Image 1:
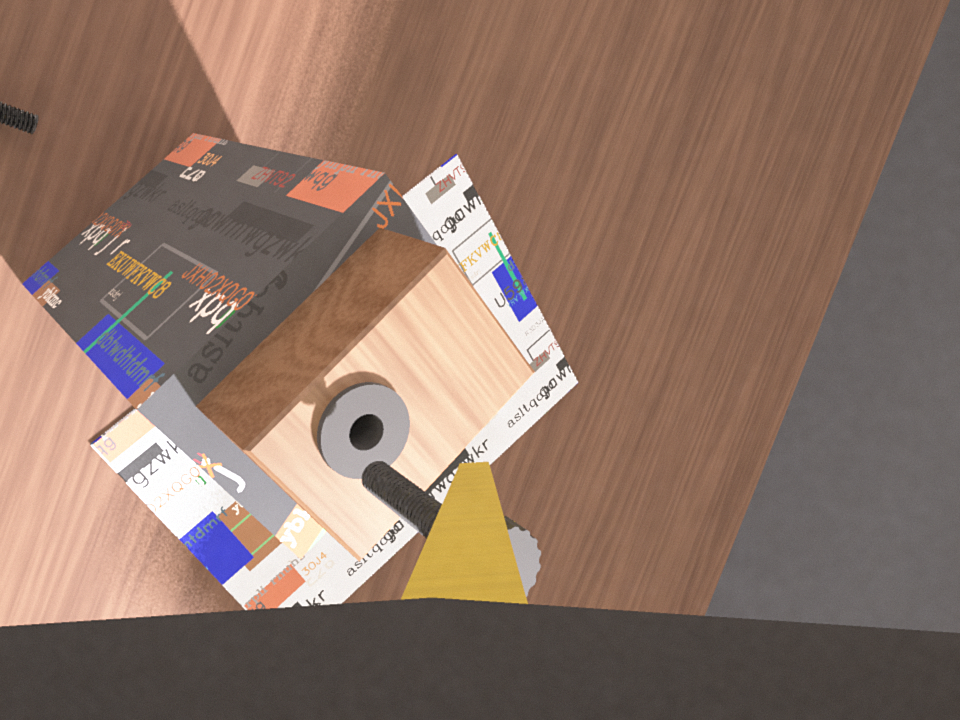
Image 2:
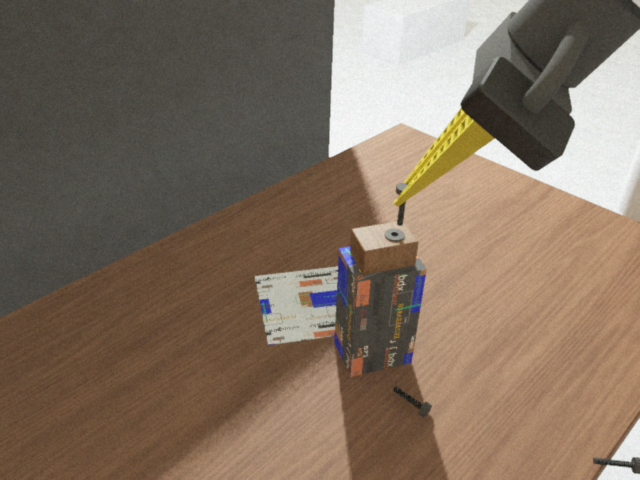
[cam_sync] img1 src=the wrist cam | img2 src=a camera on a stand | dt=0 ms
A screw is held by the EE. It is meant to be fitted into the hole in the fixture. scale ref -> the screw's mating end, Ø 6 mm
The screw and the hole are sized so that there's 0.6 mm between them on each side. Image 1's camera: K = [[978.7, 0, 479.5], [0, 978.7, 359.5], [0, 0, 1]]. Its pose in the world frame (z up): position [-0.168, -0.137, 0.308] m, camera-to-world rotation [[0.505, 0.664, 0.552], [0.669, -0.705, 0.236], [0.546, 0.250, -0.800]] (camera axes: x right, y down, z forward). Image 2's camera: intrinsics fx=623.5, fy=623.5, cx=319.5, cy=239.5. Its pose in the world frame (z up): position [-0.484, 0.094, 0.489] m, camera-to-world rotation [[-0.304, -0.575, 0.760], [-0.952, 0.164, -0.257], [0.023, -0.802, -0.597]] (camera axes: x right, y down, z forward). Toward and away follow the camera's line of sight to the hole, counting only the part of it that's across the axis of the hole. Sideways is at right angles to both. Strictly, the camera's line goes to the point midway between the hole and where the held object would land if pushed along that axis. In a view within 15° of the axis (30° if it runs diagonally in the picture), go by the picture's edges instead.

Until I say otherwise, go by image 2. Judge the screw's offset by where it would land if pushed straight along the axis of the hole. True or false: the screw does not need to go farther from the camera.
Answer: True

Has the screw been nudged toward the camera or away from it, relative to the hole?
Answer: Away from it
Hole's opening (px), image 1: (366, 432)
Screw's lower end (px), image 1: (375, 475)
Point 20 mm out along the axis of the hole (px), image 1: (420, 469)
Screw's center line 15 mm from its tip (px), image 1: (417, 507)
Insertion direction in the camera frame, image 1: [-0.55, -0.25, 0.80]
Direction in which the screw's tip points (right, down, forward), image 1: [-0.55, -0.26, 0.79]
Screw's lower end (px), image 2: (399, 224)
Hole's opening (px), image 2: (394, 234)
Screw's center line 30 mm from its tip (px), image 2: (403, 196)
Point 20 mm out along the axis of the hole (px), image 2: (396, 216)
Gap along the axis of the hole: 8 mm
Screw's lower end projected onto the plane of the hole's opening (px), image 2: (398, 231)
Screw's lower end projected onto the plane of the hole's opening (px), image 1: (354, 459)
